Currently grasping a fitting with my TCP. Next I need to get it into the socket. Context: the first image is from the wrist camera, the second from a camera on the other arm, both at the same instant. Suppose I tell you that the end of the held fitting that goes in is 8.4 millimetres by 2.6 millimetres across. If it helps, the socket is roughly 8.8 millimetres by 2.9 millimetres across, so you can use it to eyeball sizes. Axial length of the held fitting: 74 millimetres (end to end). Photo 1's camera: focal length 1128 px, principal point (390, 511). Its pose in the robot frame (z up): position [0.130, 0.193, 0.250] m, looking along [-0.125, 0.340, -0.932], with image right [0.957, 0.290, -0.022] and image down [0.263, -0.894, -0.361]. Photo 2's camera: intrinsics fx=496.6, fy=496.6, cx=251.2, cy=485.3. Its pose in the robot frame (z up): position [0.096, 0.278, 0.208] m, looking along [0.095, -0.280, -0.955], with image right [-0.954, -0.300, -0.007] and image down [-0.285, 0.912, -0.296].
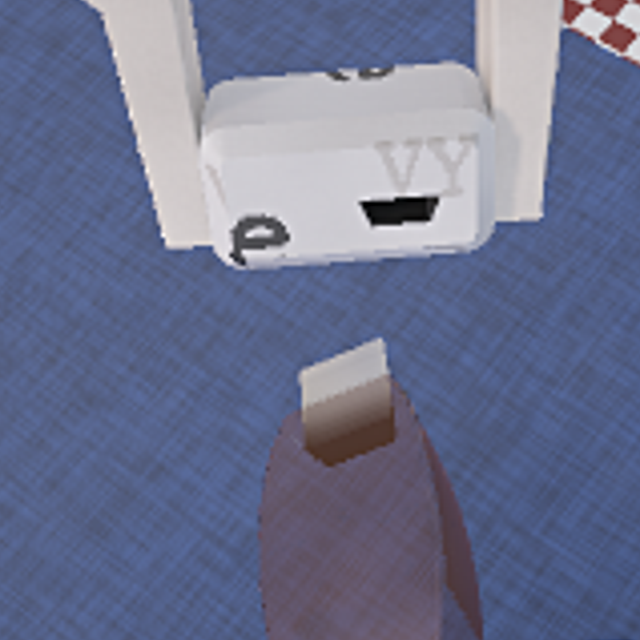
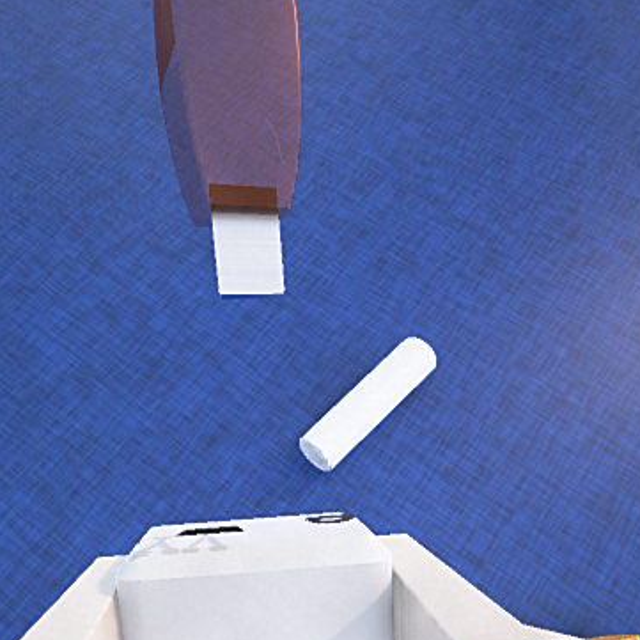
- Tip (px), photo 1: (346, 364)
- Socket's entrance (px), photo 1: (400, 211)
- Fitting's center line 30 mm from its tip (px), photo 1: (372, 595)
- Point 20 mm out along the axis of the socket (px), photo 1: (415, 304)
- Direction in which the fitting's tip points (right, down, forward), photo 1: [-0.09, -0.66, 0.74]
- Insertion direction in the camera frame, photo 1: [-0.07, -0.66, 0.75]
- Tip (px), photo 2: (248, 296)
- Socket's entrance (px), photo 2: (210, 530)
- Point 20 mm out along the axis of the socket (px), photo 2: (196, 375)
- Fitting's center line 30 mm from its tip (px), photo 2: (223, 17)
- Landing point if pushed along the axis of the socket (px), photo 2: (265, 525)
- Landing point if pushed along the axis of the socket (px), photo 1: (336, 219)
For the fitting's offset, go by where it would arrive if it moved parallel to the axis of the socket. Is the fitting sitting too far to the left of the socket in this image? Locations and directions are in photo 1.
Yes
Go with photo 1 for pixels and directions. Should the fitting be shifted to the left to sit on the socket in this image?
No
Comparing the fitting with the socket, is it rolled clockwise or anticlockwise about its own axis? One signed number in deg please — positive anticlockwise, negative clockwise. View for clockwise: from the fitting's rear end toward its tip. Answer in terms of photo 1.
20
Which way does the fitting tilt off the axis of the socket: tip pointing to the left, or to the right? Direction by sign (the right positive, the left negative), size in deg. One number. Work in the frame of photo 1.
-1
